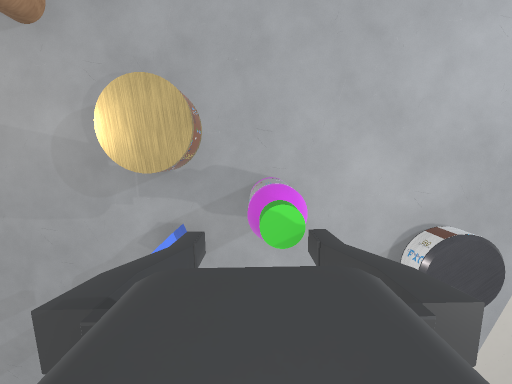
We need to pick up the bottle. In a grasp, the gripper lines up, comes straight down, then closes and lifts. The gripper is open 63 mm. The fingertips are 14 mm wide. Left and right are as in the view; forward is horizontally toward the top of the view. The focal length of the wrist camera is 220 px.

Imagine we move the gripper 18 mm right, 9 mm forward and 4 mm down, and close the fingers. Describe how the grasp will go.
It's held firmly, and lifts cleanly.
